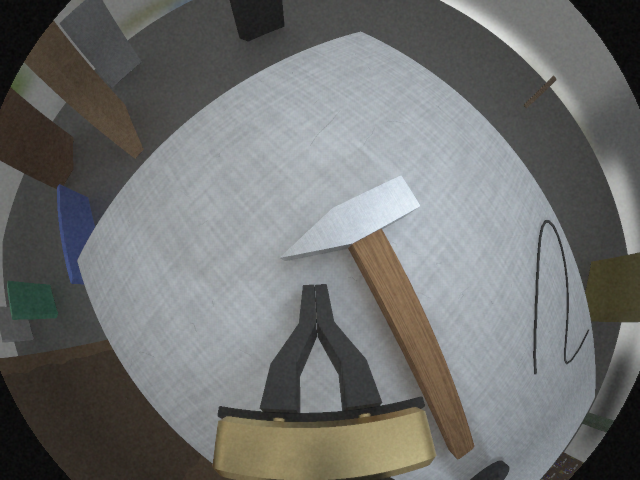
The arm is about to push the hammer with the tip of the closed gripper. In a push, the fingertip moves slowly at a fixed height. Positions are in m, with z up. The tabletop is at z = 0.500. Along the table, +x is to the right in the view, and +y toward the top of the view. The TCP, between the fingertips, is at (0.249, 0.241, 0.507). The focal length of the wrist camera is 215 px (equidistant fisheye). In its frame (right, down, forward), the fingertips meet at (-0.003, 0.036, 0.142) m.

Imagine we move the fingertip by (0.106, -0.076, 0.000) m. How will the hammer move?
It slides, and turns counterclockwise by about 10° (seen from above).
